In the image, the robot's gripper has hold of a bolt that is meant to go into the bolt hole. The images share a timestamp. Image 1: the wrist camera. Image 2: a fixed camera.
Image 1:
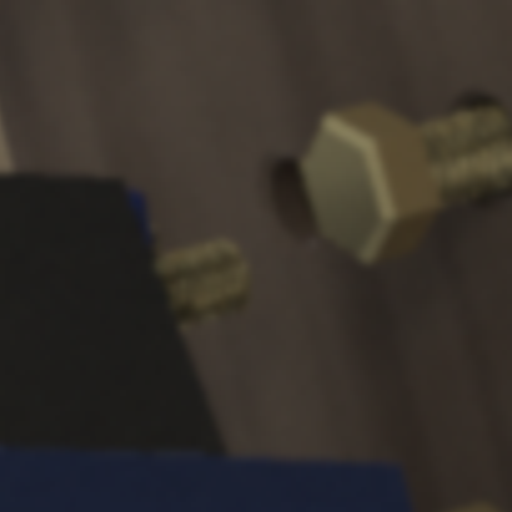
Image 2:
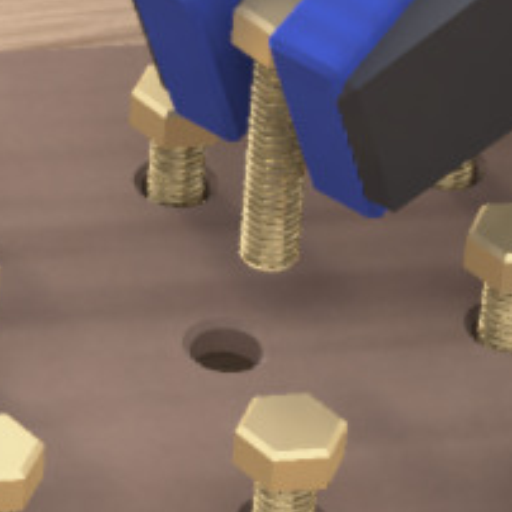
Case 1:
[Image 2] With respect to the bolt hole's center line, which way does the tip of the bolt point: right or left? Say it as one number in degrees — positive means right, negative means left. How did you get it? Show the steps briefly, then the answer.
Tip at (268, 255)
20 mm back along its center line: (289, 5)
If it were straight, that would be at (290, 6)
The difference has a component of 1.4 px left
At about 15.68 px/mm, that's 1.4 / 15.68 = 0.1 mm
Its tail end leans asin(0.1 / 20) = 0° that way
Answer: 0
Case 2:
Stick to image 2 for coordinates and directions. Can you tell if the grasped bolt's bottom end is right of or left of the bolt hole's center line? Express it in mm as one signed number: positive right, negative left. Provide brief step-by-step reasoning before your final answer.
Tip at (268, 255), bolt hole at (226, 344)
Gap along the axis ≈ 5.7 mm
Pushed straight in, it lands at (262, 323)
Its miss has a component of 34.1 px right
Scale that way ≈ 15.03 px/mm
Offset = 34.1 / 15.03 = 2.3 mm
Answer: 2.3
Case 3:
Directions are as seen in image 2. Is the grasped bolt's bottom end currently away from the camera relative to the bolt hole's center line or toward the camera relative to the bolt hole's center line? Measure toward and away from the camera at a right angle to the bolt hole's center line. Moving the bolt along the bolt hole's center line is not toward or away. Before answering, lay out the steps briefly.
Image 2: tip at (268, 255), bolt hole at (226, 344)
Image 1: tip at (231, 275), bolt hole at (287, 202)
Let g be the gap along the axis, d the offset away from image 2's camera, and s the offset to the right in image 2
s ≈ 2.3 mm
In image 2 it looks 6.1 mm out along the axis: 0.79 g + 0.62 d = 6.1
In image 1 it looks 3.8 mm out along the axis: 0.85 g - 0.5 d + 0.13 s = 3.8
Solving: g = 5.7 mm, d = 2.6 mm
Answer: Away
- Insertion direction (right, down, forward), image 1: [0.90, -0.25, 0.37]
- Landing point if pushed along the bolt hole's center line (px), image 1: (321, 249)
